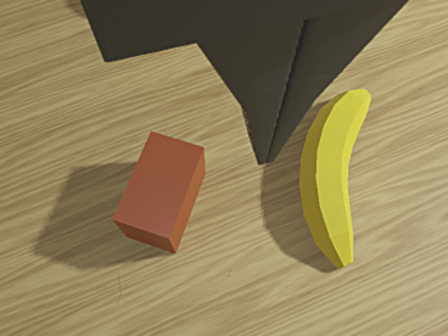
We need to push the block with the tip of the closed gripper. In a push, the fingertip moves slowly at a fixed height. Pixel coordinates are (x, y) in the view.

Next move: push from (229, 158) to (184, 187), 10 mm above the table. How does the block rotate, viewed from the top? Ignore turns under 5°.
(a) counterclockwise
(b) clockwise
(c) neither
a
